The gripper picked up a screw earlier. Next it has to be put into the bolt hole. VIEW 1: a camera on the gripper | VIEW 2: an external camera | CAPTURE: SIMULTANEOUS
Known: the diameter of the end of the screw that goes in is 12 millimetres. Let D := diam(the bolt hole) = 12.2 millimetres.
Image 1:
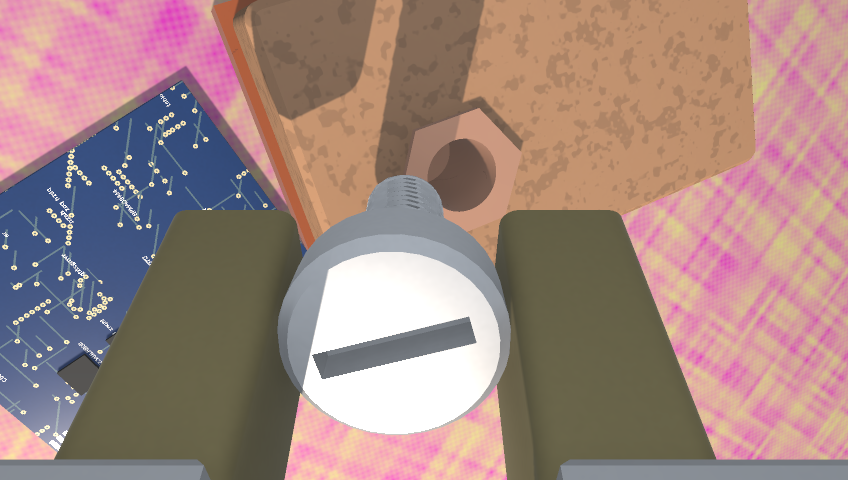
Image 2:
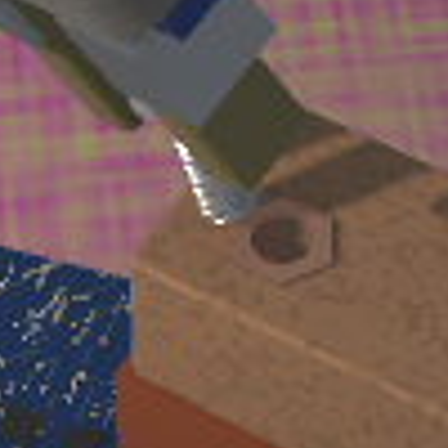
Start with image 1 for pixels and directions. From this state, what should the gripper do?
Swing the screw's rear end 19° to the right and 4° toward the top of the picture, pivoting on its tip. Move the screw 1.1 cm to the right and 0.4 cm toward the top of the picture. Then slide it straight in.
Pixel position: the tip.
(405, 210)
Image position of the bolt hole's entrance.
(462, 175)
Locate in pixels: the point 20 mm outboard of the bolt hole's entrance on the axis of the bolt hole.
(519, 206)
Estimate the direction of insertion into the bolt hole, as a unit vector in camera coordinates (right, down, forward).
[-0.33, -0.30, 0.90]
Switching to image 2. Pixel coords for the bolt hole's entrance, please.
(281, 239)
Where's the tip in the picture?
(229, 204)
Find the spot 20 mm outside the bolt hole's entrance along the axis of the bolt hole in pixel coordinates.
(282, 173)
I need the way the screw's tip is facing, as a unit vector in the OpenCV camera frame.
[0.33, 0.75, 0.58]
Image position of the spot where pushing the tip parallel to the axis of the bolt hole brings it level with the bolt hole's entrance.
(229, 217)
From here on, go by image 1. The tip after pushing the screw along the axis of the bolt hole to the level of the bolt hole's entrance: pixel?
(397, 203)
